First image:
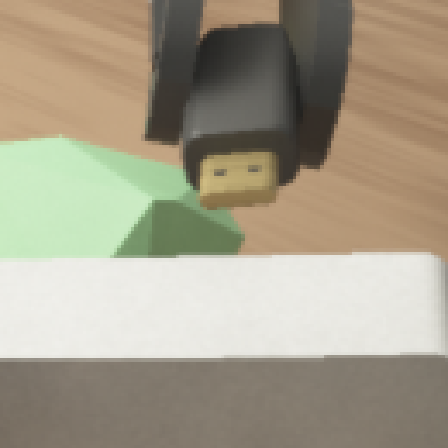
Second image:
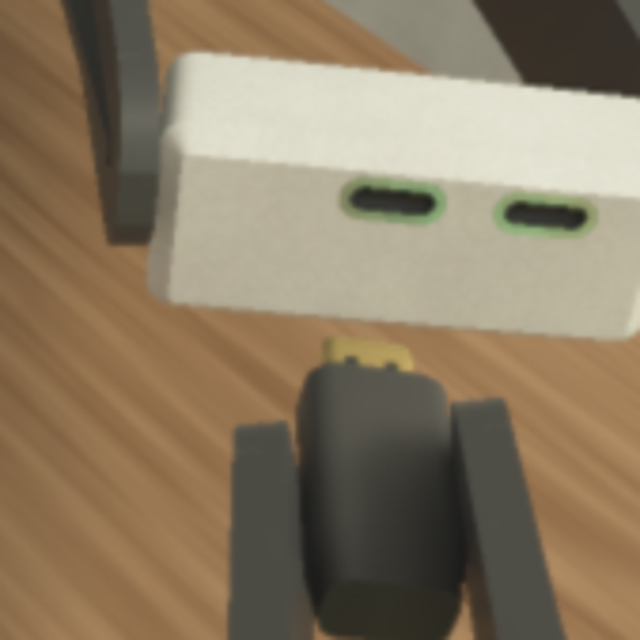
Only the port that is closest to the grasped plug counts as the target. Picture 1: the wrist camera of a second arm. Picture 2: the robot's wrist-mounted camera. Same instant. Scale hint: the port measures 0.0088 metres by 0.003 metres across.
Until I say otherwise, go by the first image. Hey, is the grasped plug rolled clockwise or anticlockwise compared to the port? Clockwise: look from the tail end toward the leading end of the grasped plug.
clockwise

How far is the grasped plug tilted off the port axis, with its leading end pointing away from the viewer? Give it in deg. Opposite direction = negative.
0.0

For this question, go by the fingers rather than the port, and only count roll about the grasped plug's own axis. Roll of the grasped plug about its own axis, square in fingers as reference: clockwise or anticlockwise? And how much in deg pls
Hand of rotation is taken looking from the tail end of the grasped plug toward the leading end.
18.3° clockwise

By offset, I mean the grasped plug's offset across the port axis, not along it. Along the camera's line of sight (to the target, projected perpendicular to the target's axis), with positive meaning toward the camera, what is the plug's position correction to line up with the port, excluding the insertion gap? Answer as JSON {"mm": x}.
{"mm": 3}

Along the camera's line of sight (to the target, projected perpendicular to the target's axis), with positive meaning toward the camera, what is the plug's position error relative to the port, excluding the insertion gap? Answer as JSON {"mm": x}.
{"mm": -3}
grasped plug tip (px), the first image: [237, 198]
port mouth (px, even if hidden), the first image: [193, 290]
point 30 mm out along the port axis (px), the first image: [209, 119]
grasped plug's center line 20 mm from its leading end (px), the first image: [243, 99]
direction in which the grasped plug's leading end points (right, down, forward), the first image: [-0.06, 0.53, -0.85]
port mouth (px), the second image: [393, 201]
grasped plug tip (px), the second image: [365, 349]
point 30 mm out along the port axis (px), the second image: [417, 400]
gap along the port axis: 20 mm
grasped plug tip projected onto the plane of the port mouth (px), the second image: [355, 225]
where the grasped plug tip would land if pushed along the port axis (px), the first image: [231, 317]

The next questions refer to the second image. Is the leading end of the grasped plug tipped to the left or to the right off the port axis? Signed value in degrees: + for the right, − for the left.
0.0
